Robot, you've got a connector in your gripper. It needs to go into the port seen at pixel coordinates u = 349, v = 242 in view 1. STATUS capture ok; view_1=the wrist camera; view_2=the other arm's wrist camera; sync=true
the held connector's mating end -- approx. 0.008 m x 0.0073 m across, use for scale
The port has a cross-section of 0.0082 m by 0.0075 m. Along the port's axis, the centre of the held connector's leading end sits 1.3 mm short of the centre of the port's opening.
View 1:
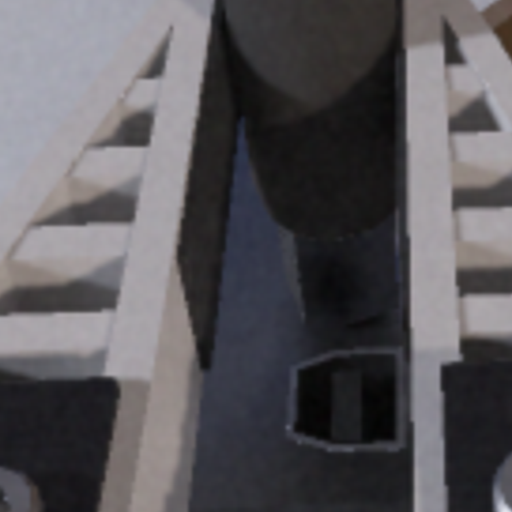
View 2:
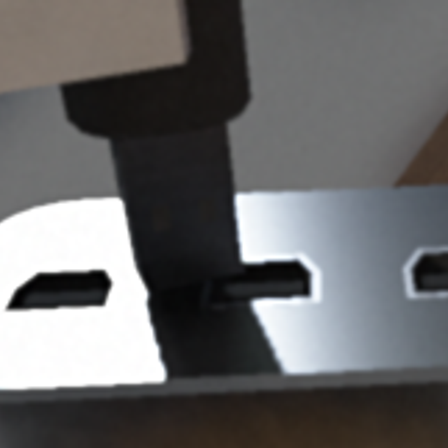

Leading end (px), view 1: (339, 288)
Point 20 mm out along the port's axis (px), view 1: (331, 55)
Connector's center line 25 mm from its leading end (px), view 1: (312, 40)
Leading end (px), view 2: (184, 265)
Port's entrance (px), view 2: (262, 280)
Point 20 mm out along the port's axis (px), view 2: (234, 12)
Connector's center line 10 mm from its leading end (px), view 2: (165, 141)
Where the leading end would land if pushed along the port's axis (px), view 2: (186, 280)
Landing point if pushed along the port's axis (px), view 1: (340, 298)
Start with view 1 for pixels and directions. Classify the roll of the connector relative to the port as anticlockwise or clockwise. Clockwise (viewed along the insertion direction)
Anticlockwise
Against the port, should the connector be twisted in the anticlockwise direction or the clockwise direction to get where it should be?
clockwise
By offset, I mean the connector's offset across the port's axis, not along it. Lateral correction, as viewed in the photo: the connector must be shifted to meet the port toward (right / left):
Right
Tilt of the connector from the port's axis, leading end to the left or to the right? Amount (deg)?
0°
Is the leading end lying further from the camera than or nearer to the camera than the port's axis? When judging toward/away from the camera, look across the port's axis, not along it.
Nearer
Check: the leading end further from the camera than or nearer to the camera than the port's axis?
Nearer
